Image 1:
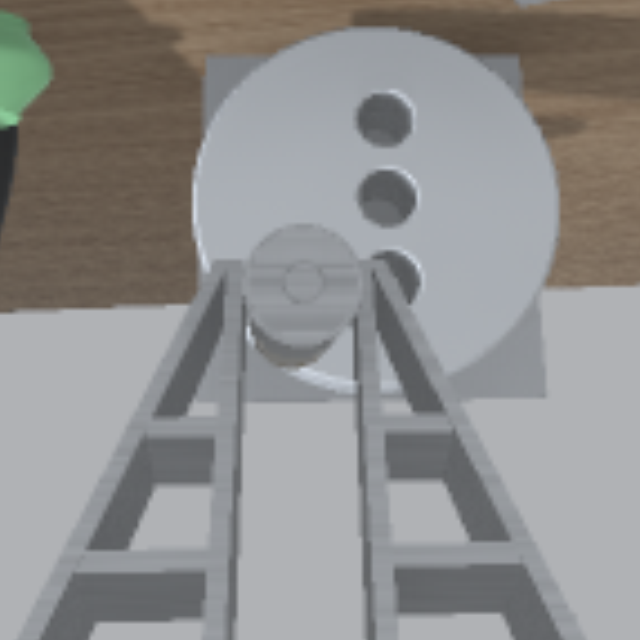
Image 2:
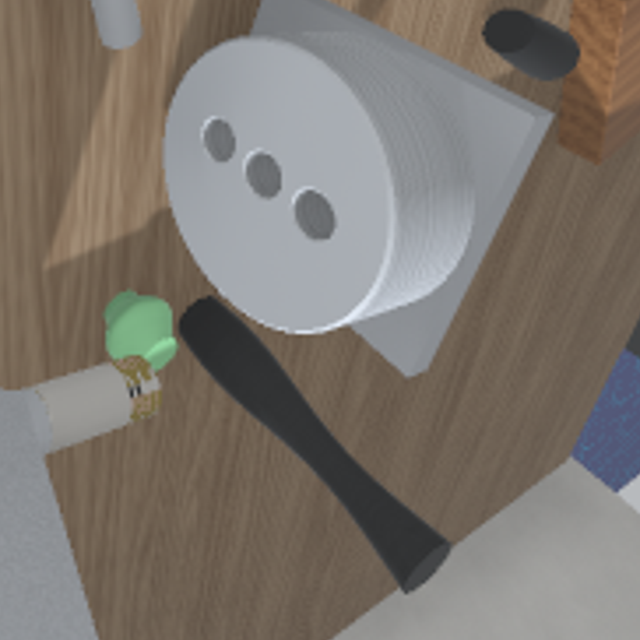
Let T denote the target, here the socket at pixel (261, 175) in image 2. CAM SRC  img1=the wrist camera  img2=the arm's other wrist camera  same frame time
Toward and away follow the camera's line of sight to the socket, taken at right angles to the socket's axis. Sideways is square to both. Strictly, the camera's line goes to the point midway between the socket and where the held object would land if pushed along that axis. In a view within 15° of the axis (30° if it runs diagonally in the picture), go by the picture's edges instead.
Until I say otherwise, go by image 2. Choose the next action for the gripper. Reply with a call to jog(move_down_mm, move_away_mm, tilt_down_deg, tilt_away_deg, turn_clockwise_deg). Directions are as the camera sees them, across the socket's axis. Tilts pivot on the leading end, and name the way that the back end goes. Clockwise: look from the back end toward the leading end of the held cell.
jog(-33.8, 5.6, 0, 2, 0)
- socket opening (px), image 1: (388, 196)
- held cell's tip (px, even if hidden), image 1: (291, 326)
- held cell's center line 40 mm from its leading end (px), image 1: (301, 289)
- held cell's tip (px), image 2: (143, 384)
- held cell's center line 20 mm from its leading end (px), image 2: (54, 414)
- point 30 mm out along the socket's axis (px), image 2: (165, 193)
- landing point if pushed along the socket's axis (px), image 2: (334, 320)
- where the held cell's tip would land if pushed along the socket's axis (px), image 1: (294, 357)
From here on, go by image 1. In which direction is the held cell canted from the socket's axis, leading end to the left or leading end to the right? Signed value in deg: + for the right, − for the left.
-2
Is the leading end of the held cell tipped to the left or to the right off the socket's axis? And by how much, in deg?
left, 2°
